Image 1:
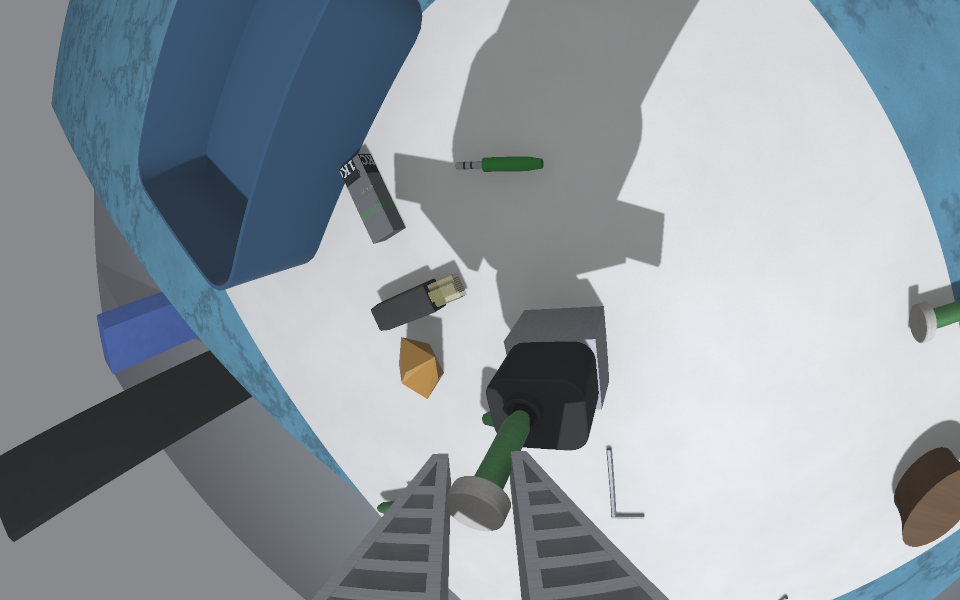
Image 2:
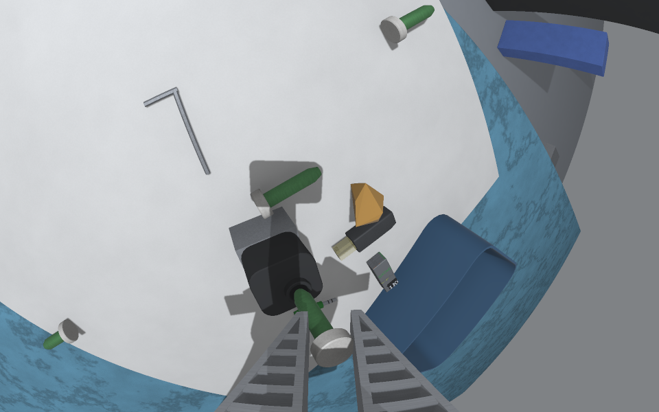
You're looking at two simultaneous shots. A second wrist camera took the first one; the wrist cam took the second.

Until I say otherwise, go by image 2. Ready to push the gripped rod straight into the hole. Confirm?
Yes. It's lined up and straight, so slide it straight in.
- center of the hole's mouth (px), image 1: (521, 415)
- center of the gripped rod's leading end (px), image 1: (521, 416)
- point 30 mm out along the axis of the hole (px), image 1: (490, 477)
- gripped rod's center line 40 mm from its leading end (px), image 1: (478, 502)
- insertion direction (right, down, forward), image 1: [0.37, -0.40, 0.84]
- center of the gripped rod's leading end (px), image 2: (299, 293)
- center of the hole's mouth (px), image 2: (299, 293)
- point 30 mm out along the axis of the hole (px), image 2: (322, 331)
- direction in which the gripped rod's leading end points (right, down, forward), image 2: [-0.42, -0.32, 0.85]
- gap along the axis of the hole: 0.2 mm
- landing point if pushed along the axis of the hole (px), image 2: (299, 292)
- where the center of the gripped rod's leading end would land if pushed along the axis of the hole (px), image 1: (521, 416)
